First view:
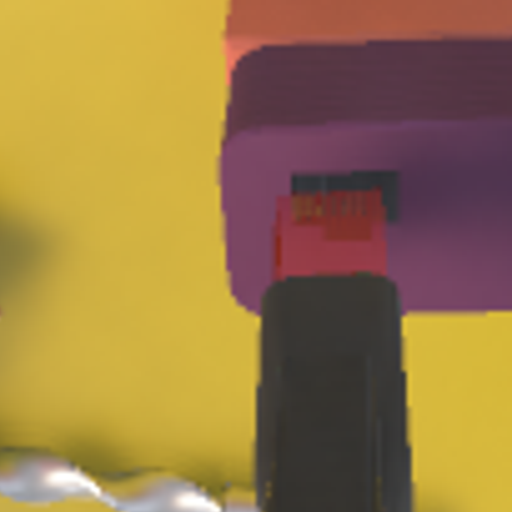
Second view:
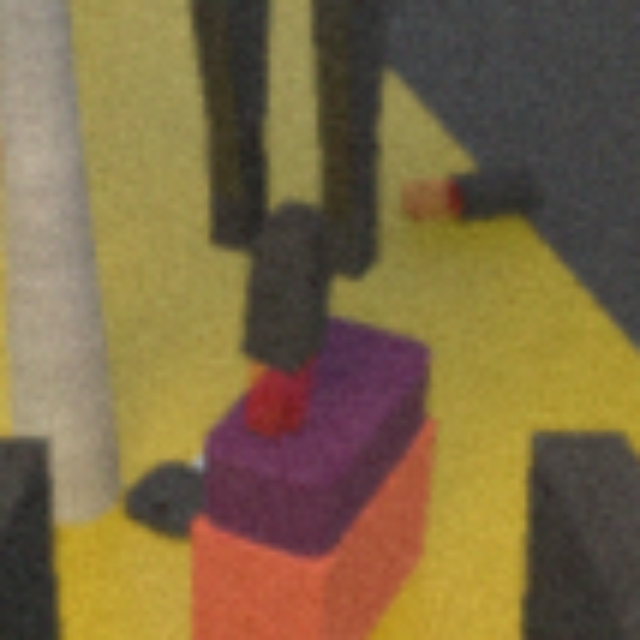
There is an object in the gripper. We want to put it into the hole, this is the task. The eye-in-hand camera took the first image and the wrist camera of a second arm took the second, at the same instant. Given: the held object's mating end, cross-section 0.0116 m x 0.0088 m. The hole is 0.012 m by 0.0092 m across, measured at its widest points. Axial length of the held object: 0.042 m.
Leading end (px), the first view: (330, 214)
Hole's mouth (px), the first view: (345, 198)
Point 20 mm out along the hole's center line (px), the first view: (344, 324)
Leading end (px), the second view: (274, 417)
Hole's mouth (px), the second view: (275, 419)
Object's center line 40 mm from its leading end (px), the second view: (296, 224)
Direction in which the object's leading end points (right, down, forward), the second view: [-0.08, 0.76, 0.65]
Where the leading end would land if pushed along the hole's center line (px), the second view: (274, 425)
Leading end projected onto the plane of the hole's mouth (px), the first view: (330, 204)
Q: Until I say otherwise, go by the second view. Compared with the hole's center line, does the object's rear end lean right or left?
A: Right
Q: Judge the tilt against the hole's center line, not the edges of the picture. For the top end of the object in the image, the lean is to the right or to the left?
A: right
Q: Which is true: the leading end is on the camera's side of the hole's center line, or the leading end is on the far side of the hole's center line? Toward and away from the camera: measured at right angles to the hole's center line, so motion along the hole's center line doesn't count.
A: Camera's side
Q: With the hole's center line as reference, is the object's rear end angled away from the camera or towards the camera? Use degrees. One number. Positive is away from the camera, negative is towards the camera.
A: -1
